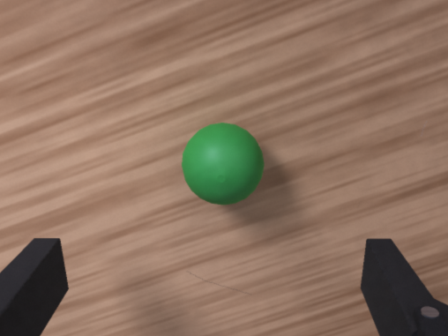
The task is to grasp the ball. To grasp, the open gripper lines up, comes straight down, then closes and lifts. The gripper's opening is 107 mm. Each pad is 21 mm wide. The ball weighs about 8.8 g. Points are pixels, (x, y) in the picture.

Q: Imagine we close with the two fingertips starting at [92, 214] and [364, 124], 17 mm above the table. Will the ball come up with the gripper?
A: Yes.
